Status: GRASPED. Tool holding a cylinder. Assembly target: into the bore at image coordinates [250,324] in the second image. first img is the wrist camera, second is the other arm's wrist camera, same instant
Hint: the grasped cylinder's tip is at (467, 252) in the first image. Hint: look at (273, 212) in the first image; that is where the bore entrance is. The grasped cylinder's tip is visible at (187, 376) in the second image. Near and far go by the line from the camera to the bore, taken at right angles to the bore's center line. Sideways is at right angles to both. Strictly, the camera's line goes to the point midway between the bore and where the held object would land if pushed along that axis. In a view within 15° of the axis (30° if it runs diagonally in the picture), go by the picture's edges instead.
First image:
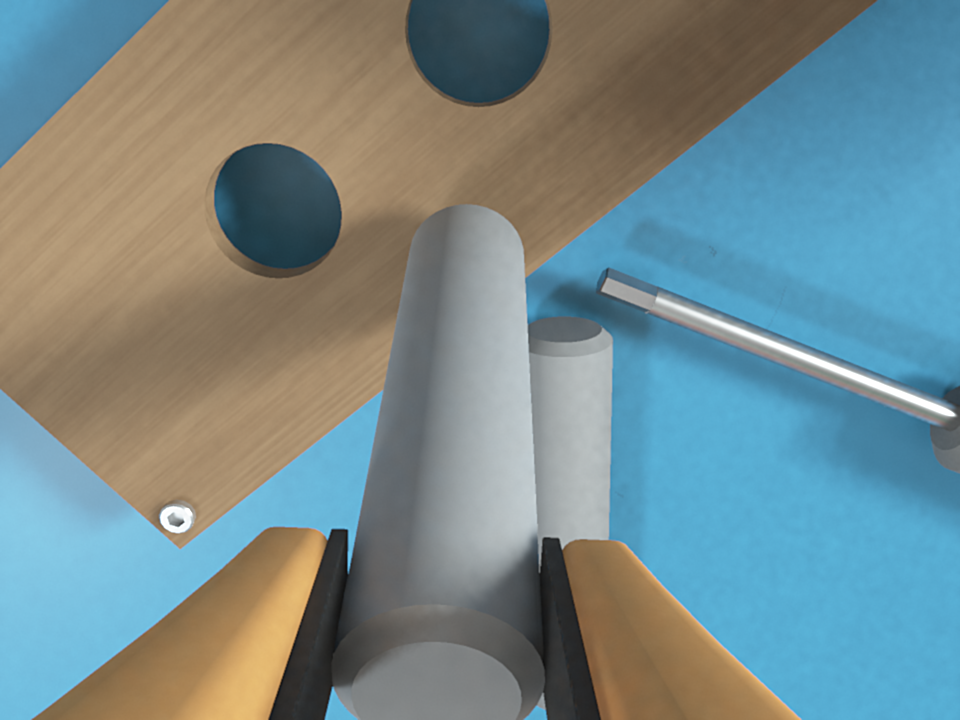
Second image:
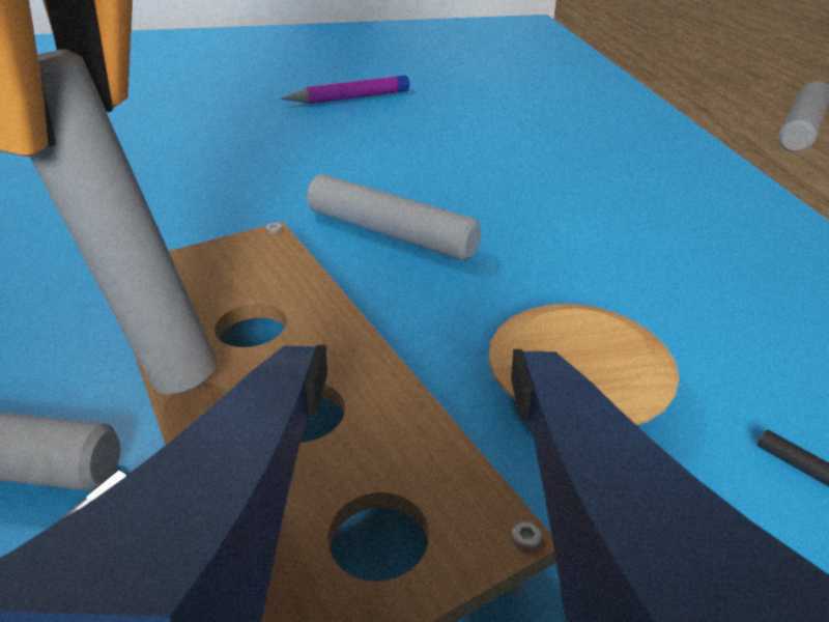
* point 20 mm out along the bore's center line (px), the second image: (240, 271)
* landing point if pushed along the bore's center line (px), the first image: (467, 243)
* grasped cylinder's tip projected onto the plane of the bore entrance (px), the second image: (191, 391)

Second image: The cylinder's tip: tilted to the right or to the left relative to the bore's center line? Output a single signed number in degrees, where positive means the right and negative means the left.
8

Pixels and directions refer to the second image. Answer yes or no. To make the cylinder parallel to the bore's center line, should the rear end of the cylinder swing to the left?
no
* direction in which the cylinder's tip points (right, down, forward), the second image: [0.18, 0.82, 0.54]

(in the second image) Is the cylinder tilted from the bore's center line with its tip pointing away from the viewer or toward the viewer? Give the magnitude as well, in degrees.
toward, 7°

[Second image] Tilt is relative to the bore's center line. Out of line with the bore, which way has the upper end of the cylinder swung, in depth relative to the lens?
Away from the lens
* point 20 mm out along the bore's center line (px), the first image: (244, 243)
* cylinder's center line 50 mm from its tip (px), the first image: (453, 444)

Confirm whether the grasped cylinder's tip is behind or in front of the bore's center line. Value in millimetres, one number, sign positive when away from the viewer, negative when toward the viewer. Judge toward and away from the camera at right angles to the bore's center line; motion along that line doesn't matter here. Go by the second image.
-24

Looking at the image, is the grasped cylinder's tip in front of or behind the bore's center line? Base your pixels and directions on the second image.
in front
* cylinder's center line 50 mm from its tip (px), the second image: (106, 212)
